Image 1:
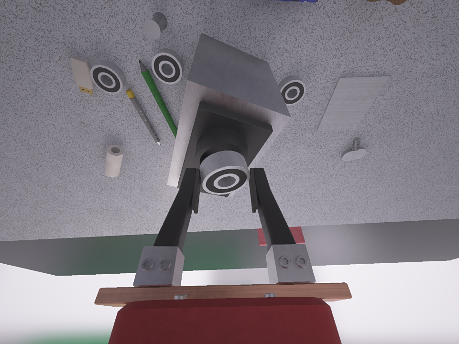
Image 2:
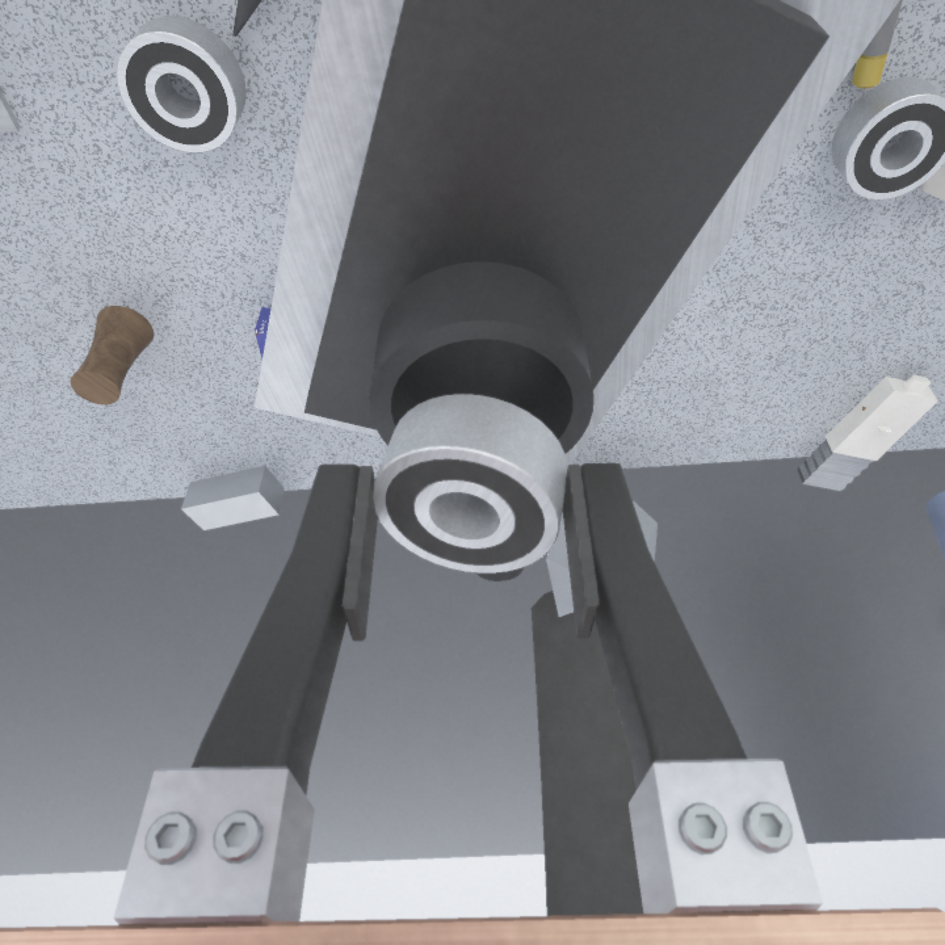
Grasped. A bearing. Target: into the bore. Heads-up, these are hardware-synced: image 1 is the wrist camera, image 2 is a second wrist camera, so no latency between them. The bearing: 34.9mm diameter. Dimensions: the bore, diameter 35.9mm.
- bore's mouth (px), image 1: [221, 163]
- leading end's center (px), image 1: [222, 166]
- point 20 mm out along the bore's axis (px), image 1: [221, 183]
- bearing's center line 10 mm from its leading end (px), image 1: [225, 177]
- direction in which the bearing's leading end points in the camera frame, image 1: [-0.22, -0.79, 0.58]
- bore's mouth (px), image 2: [482, 411]
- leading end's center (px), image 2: [478, 463]
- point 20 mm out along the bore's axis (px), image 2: [483, 490]
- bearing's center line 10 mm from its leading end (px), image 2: [468, 501]
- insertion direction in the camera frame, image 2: [-0.02, -0.77, 0.64]
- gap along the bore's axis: 8.7 mm
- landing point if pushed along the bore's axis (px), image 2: [477, 431]
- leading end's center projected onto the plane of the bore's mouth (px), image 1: [222, 158]

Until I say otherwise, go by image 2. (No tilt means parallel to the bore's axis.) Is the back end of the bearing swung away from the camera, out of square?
No

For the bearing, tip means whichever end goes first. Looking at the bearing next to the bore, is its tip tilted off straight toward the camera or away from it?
Its tip is tilted off away from the camera.

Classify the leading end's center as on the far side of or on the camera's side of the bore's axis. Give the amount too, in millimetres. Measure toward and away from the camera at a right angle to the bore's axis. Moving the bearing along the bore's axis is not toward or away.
5.7 mm to the far side

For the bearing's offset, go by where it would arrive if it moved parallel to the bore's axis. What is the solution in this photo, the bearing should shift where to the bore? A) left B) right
B

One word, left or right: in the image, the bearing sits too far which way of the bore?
left

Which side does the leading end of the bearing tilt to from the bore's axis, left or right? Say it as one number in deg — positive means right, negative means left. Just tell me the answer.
11

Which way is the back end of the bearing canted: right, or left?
It's canted left.

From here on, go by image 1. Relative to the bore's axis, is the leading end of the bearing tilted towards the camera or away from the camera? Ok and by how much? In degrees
3° towards

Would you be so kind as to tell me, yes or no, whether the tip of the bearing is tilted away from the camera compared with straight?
No

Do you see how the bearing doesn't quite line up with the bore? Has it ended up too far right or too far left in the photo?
It's ended up too far right.

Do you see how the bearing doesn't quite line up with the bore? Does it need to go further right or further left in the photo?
It needs to go further left.
